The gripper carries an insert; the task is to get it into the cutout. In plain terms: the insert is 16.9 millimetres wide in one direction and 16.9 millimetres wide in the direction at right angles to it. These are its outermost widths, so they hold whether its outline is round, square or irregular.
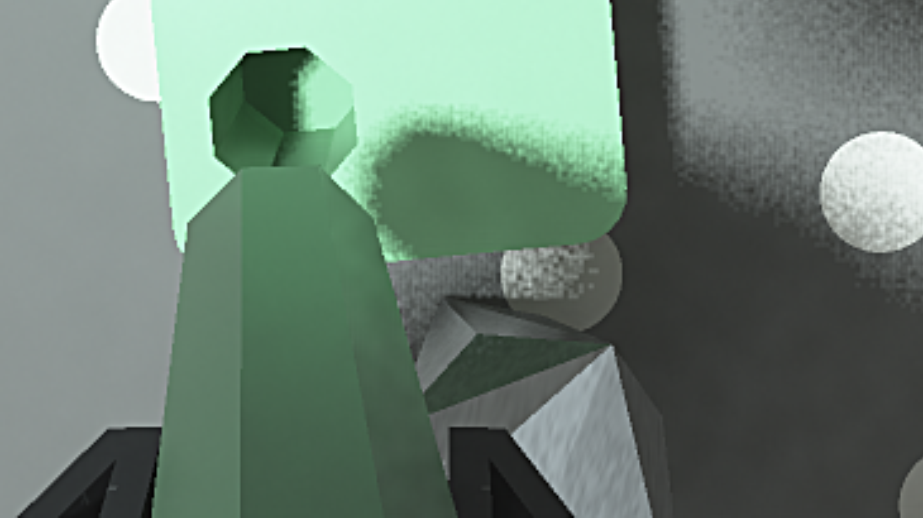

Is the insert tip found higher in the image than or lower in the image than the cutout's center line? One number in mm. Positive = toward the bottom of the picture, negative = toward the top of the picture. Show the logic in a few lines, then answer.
Tip at [281, 258], cutout at [283, 121]
Gap along the axis ≈ 49.7 mm
Pushed straight in, it lands at [316, 136]
Its miss has a component of 15.1 px toward the bottom of the picture
Scale that way ≈ 8.26 px/mm
Offset = 15.1 / 8.26 = 1.8 mm
=> 1.8
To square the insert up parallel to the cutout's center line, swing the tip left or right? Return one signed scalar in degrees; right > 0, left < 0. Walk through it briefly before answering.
Tip at [281, 258]
50 mm back along its center line: [297, 479]
If it were straight, that would be at [212, 490]
The difference has a component of 84.0 px right
At about 15.8 px/mm, that's 84.0 / 15.8 = 5.3 mm
Its back end leans asin(5.3 / 50) = 6° that way, so its tip points left
=> 6
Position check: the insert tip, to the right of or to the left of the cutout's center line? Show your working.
Tip at [281, 258], cutout at [283, 121]
Gap along the axis ≈ 49.7 mm
Pushed straight in, it lands at [316, 136]
Its miss has a component of 33.7 px right
Scale that way ≈ 8.35 px/mm
Offset = 33.7 / 8.35 = 4.0 mm
=> Right
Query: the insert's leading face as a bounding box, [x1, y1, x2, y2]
[187, 165, 373, 350]
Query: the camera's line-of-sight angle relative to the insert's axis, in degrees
16 degrees
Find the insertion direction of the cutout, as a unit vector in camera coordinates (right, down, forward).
[0.00, -0.05, 1.00]
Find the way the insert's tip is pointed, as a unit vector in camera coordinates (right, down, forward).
[-0.11, -0.04, 0.99]
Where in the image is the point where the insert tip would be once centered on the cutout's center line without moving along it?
[236, 238]
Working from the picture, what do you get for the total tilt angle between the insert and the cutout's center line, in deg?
6 degrees
